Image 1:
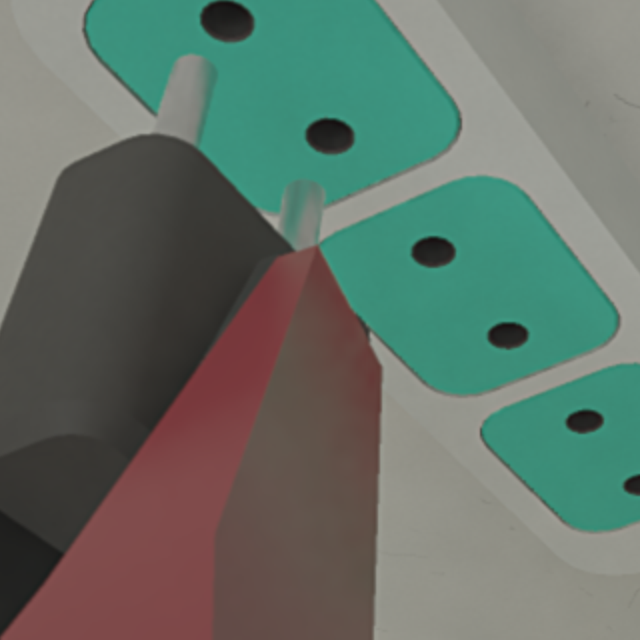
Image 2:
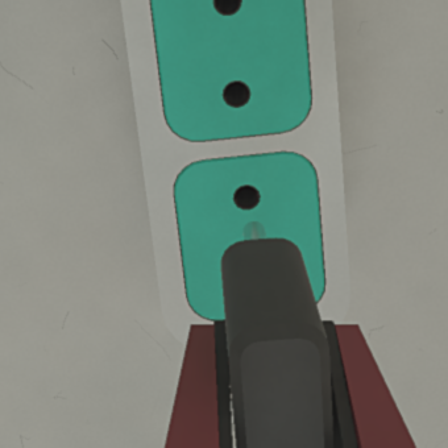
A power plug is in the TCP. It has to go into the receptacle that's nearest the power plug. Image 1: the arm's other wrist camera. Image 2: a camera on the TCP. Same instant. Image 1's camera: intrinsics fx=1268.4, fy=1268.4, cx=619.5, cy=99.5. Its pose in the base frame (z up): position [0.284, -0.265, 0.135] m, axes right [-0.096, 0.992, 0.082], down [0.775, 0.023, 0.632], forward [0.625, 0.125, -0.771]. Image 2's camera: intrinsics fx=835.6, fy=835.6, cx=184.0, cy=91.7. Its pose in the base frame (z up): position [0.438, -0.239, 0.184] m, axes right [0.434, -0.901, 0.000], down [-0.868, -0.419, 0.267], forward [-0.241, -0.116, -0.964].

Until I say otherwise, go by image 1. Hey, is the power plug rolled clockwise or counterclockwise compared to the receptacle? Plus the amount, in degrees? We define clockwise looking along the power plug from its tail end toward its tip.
1° clockwise

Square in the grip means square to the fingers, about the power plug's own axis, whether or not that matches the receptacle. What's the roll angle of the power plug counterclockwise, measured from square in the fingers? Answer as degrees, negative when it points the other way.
5

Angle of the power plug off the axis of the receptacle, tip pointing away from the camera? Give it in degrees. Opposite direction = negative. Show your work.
If it were straight, the power plug would be seen about 42° from end-on
It's seen about 42° from end-on
Its tail end leans 42 - 42 = 0°
Answer: 0

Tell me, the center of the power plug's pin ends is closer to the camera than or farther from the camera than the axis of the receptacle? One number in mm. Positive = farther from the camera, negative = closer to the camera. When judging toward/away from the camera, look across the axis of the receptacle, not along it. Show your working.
Image 1: tip at (253, 132), receptacle at (280, 81)
Image 2: tip at (256, 273), receptacle at (250, 238)
Let g be the gap along the axis, d the offset away from image 1's camera, and s the offset to the right in image 1
s ≈ -1.8 mm
In image 1 it looks 5.8 mm out along the axis: 0.63 g + 0.77 d + 0.01 s = 5.8
In image 2 it looks 7.0 mm out along the axis: 0.44 g - 0.59 d - 0.68 s = 7.0
Solving: g = 11.1 mm, d = -1.5 mm
Answer: -1.5

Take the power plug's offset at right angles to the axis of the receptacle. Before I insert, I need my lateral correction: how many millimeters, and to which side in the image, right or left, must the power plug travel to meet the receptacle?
1.8 mm, right
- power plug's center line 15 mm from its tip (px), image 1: (230, 235)
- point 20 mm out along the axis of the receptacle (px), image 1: (256, 205)
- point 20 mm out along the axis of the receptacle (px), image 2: (258, 285)
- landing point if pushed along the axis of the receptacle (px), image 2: (252, 248)
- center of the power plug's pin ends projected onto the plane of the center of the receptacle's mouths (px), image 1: (267, 67)

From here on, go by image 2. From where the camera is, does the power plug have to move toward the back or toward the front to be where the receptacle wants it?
front
